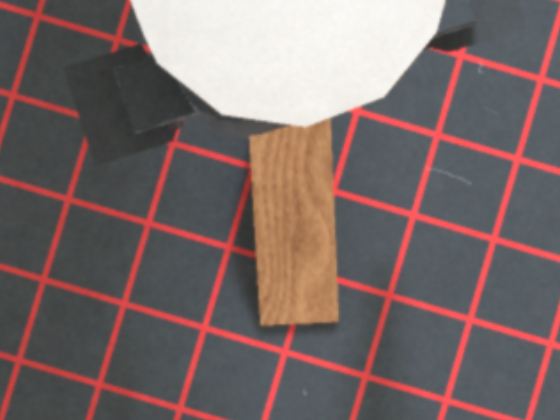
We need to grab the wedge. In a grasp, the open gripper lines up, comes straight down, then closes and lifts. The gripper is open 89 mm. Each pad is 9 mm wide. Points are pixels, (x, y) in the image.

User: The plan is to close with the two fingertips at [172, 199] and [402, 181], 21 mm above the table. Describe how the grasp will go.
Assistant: It's held firmly, and lifts cleanly.
